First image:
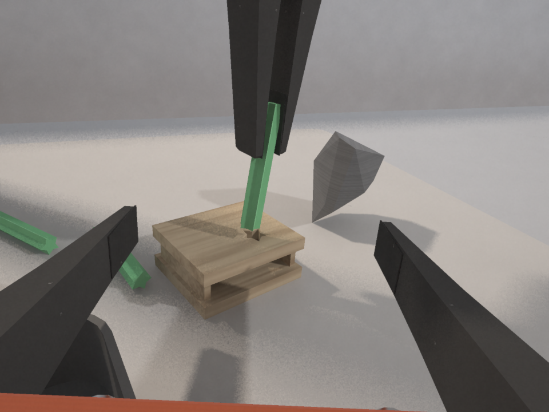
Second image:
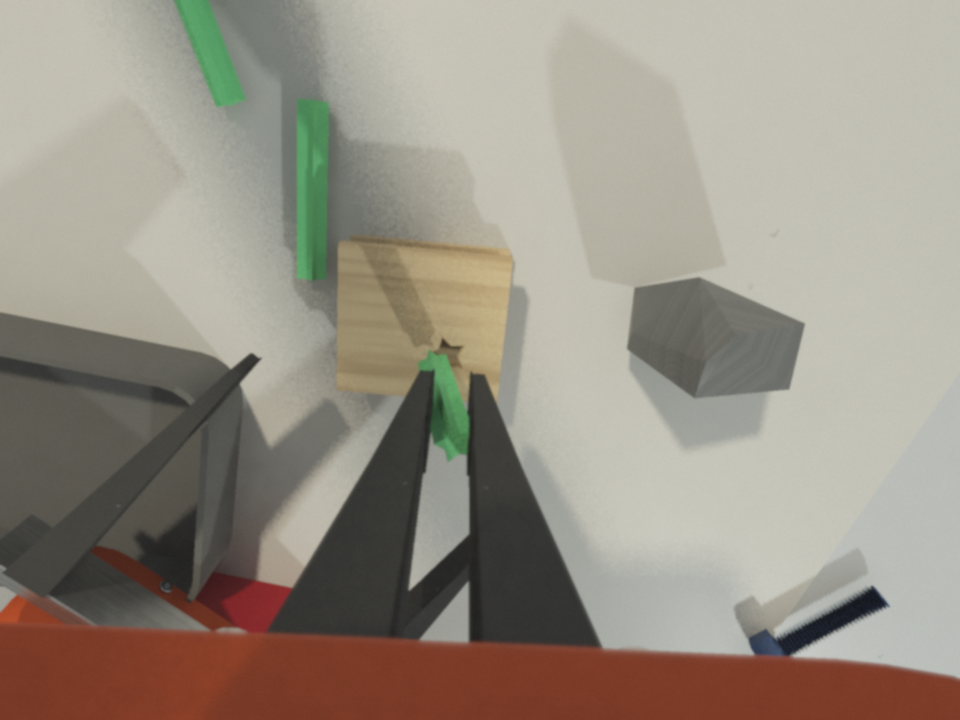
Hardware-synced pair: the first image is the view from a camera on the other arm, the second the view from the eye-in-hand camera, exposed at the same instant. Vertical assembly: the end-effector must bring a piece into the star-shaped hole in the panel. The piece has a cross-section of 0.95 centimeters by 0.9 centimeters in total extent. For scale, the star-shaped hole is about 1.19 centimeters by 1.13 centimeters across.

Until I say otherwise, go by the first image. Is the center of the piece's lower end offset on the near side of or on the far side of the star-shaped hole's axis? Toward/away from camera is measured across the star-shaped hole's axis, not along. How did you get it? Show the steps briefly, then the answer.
The first image: leading end at [249, 226], star-shaped hole at [254, 234]
The second image: leading end at [433, 362], star-shaped hole at [446, 355]
Let g be the gap along the axis, d the offset away from the first image's camera, and s the offset to the right in the first image
s ≈ -2.6 mm
In the first image it looks 3.1 mm out along the axis: 0.87 g + 0.49 d = 3.1
In the second image it looks 3.0 mm out along the axis: 0.33 g - 0.81 d + 0.49 s = 3.0
Solving: g = 5.3 mm, d = -3.1 mm
Final answer: Near side
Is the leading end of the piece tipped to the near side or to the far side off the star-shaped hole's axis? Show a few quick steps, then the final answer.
If it were straight, the piece would be seen about 62° from end-on
It's seen about 68° from end-on
Its tail end leans 68 - 62 = 6° to the far side, so its leading end points to the near side
Final answer: Near side
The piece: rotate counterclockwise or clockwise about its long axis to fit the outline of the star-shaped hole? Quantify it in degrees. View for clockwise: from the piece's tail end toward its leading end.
Clockwise, 1°
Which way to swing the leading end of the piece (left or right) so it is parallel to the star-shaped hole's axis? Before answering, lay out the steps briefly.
Leading end at [249, 226]
50 mm back along its center line: [268, 117]
If it were straight, that would be at [253, 118]
The difference has a component of 15.5 px right
At about 2.42 px/mm, that's 15.5 / 2.42 = 6.4 mm
Its tail end leans asin(6.4 / 50) = 7° that way, so its leading end points left
Final answer: Right
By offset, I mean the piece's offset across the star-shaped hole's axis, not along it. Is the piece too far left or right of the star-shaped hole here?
left
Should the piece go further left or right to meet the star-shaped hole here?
right
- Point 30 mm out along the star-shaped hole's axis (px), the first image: [256, 174]
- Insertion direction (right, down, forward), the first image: [-0.06, 0.90, 0.42]
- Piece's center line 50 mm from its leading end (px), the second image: [452, 432]
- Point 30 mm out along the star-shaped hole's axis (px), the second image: [440, 390]
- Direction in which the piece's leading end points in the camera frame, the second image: [-0.16, -0.33, 0.93]
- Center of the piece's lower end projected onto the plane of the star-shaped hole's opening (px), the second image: [434, 357]
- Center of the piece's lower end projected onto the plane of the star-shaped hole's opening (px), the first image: [248, 237]
